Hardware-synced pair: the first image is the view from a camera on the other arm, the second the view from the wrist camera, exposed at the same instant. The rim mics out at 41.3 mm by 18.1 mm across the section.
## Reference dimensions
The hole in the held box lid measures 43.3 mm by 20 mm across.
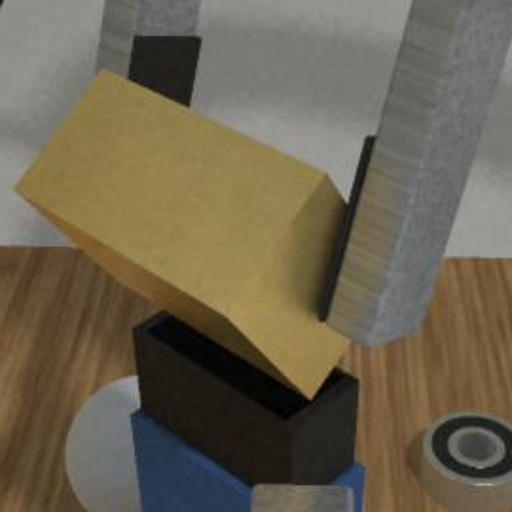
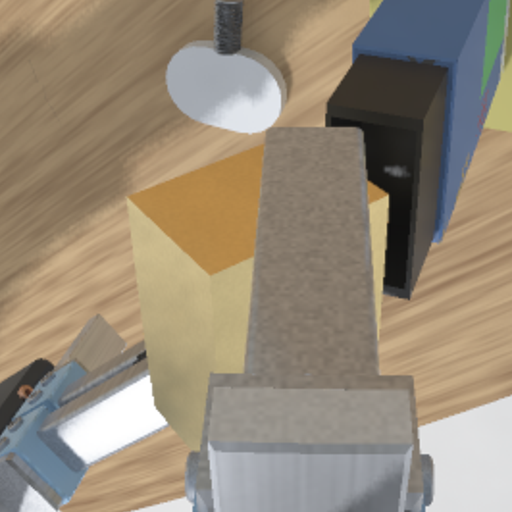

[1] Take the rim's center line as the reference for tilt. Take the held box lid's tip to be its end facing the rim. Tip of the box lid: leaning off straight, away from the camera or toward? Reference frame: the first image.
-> Away
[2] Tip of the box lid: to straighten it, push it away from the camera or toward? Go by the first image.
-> Toward
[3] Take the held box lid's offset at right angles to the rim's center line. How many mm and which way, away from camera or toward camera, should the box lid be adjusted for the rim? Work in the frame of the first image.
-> 2 mm away from the camera.
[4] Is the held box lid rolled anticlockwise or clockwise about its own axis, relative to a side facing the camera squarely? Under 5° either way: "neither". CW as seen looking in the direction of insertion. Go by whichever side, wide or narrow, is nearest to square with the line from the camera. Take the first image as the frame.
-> anticlockwise
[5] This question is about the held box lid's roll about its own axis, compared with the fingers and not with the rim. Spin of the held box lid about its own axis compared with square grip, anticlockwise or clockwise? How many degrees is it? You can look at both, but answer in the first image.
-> 0°
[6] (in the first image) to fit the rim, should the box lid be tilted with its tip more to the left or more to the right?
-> left
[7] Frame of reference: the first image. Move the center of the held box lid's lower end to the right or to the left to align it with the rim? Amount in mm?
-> left, 1 mm
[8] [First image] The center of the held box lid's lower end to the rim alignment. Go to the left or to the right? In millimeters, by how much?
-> left, 1 mm
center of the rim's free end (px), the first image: (242, 353)
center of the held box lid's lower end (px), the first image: (248, 280)
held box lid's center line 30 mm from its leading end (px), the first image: (167, 191)
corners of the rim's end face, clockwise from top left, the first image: (131, 328), (199, 287), (359, 380), (292, 431)
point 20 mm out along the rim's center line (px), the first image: (240, 264)
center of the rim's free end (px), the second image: (370, 207)
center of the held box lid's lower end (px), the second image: (337, 274)
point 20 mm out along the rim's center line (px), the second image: (338, 270)
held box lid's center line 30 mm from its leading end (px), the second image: (192, 344)
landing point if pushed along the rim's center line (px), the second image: (366, 217)
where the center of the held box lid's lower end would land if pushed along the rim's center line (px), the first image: (249, 361)
